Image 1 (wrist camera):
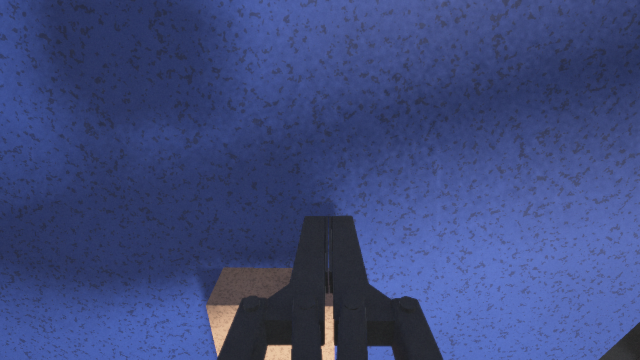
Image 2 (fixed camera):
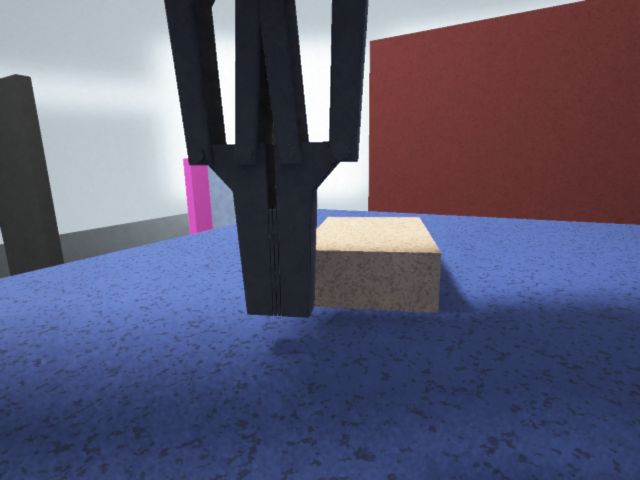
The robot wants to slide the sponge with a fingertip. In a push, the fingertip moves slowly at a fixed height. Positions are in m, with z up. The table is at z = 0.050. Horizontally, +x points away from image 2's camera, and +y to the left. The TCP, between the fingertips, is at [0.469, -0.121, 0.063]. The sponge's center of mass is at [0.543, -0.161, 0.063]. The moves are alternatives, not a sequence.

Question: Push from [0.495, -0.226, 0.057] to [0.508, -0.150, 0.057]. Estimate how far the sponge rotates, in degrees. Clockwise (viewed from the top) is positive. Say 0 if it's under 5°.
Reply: 37

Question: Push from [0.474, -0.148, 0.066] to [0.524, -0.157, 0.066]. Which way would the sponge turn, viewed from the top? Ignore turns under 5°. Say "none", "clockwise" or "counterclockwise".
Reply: none

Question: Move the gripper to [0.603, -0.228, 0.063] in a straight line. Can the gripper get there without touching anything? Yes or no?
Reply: No

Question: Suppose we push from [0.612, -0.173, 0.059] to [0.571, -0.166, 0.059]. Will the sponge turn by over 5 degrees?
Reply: No

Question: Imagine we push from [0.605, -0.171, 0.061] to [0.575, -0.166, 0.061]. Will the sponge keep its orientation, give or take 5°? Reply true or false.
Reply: true

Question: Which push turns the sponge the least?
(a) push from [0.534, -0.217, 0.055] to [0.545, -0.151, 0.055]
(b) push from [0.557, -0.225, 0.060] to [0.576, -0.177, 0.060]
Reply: (a)

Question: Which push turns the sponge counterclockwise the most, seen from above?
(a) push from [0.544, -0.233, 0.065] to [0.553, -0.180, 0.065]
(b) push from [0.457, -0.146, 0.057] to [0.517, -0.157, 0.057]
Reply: (a)

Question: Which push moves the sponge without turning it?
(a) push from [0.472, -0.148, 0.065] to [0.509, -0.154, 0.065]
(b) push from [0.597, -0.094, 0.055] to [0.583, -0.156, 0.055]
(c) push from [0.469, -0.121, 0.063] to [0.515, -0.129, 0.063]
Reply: (a)
